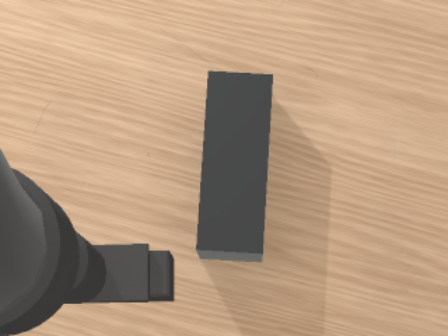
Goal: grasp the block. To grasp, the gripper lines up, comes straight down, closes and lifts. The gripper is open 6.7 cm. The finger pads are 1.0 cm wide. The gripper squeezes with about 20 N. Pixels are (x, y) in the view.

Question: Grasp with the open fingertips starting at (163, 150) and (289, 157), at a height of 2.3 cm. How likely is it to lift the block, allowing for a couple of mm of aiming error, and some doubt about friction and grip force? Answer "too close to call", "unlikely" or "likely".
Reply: likely
